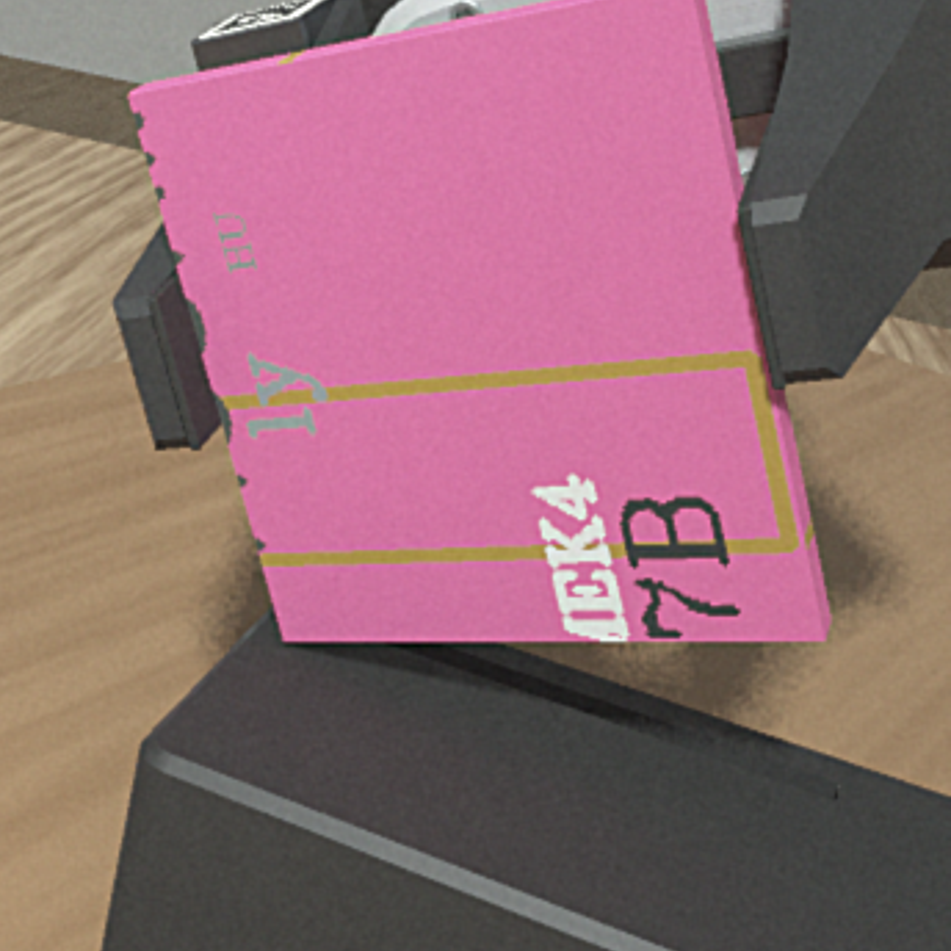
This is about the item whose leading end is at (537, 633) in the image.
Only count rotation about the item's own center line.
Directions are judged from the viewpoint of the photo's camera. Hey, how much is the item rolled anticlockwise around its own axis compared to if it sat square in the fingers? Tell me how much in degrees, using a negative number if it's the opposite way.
-5
